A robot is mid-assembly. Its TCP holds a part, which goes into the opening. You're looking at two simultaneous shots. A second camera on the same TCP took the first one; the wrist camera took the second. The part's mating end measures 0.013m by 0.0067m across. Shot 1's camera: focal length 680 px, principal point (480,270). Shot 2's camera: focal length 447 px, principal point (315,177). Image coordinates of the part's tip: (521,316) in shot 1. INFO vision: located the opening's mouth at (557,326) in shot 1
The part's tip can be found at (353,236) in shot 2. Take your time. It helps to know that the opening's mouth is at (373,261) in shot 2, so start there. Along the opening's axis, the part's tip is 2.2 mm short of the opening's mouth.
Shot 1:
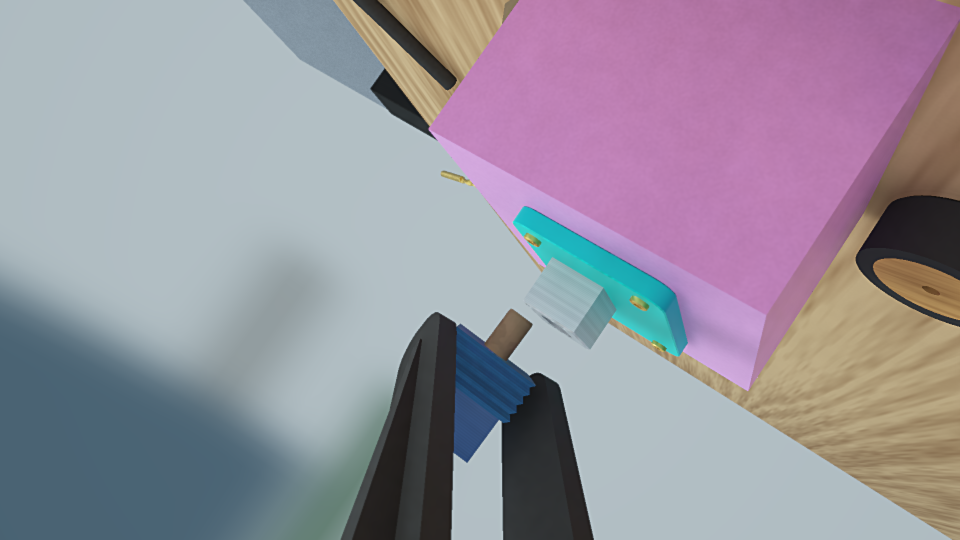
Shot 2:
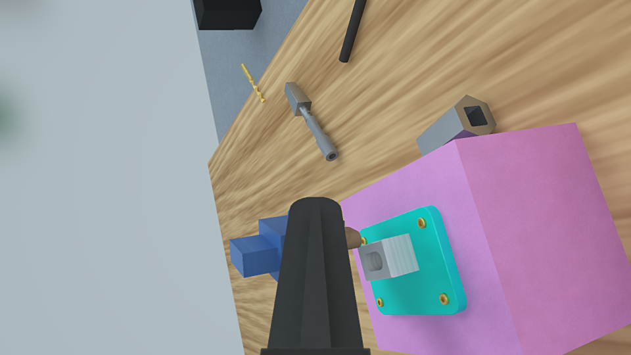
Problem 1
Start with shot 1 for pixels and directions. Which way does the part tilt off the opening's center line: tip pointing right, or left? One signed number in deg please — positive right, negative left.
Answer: 2
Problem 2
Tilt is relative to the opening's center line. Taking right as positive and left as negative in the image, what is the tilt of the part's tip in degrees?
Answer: 2°
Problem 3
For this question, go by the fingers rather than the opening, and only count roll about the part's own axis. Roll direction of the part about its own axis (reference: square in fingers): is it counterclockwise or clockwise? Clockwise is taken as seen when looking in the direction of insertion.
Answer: Counterclockwise
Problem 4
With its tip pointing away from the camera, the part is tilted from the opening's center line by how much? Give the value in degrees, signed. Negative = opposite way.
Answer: -1
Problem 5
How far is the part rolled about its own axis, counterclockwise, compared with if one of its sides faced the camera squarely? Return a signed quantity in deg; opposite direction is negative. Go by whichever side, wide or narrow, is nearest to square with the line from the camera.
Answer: -3
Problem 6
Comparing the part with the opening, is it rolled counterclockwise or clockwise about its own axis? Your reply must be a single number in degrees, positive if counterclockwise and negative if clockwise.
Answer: -24
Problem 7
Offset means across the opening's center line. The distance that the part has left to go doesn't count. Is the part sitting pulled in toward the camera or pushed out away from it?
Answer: Pushed out away from the camera, 9.1 mm.
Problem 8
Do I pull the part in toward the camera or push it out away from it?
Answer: Pull it in toward the camera, 9.1 mm.
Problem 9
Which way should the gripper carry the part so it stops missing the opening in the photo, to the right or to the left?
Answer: It should carry it to the right.
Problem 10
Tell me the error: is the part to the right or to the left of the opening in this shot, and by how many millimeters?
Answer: To the left, 8.4 millimeters
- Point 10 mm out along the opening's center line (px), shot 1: (533,362)
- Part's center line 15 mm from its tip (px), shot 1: (485,365)
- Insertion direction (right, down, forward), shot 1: [0.57, -0.82, 0.06]
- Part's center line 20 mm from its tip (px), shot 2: (306,245)
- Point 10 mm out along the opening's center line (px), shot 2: (350,267)
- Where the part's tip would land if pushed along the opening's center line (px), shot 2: (358,235)
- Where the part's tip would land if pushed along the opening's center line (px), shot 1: (526,308)
